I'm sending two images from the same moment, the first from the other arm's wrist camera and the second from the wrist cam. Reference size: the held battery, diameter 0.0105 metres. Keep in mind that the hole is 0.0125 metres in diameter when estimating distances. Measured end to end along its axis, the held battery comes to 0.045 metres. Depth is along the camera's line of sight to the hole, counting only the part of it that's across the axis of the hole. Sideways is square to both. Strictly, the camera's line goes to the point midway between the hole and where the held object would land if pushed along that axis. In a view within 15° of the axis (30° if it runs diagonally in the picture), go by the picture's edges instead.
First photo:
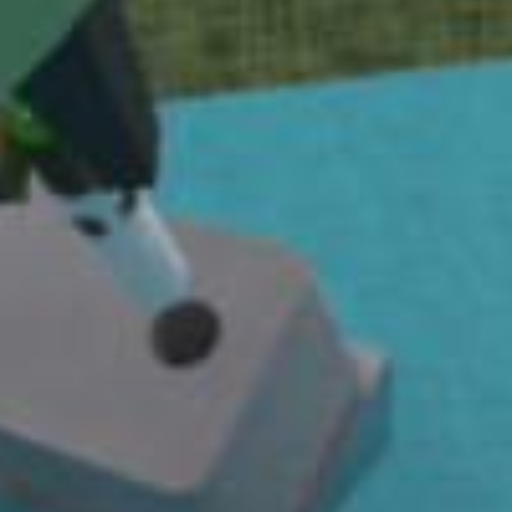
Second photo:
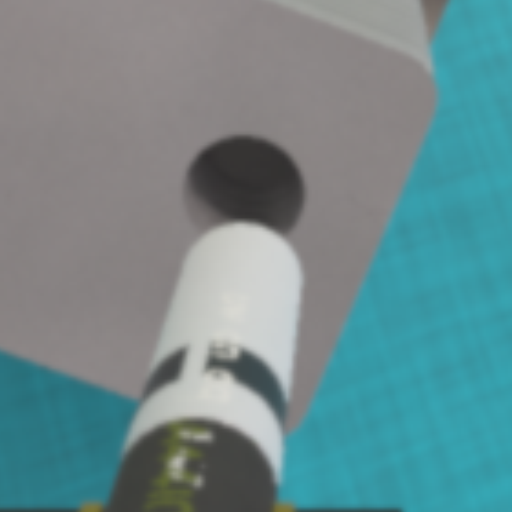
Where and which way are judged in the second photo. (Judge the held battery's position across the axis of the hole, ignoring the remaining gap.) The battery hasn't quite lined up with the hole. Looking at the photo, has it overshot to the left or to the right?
It has overshot to the right.
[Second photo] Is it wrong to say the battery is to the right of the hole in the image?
No
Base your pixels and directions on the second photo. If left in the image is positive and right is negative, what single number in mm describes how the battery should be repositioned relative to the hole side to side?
+2 mm
